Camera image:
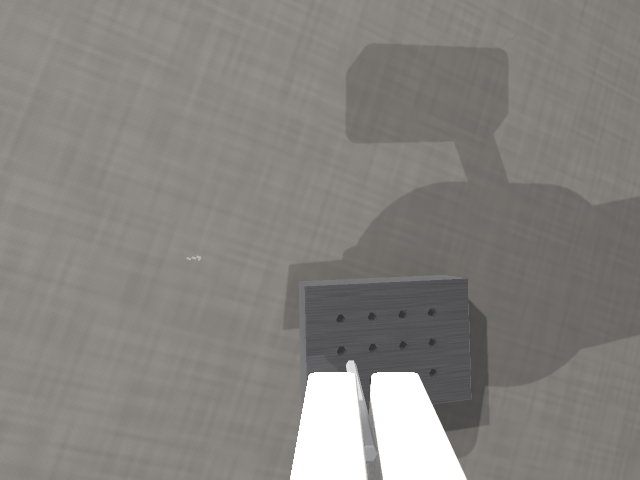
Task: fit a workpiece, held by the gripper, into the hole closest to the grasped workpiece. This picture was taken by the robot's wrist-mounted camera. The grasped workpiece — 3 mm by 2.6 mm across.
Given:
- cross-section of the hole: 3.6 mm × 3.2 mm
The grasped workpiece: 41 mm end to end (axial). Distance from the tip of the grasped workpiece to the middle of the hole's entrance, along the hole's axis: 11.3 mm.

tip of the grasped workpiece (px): x=351, y=364
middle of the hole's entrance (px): x=342, y=351
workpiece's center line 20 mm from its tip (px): x=357, y=396
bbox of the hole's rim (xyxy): [337, 346, 347, 356]
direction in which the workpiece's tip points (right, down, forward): [0.00, 0.01, 1.00]
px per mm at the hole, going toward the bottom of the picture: 3.1
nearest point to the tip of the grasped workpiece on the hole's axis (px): x=352, y=363
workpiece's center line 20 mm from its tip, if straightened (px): x=375, y=394
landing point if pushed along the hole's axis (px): x=341, y=352
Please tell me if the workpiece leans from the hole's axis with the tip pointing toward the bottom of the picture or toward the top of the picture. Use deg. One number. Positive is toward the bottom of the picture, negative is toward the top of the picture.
-1
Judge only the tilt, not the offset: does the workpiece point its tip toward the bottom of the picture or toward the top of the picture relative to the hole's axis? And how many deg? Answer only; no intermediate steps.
1° up
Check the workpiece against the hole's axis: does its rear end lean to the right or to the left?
left
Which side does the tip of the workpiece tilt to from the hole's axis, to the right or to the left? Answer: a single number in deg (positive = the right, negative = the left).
+12
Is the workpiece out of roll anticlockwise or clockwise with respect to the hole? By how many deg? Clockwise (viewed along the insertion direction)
1° clockwise
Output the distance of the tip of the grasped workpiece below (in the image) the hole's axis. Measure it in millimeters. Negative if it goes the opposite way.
+0.4
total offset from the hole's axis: 0.5 mm
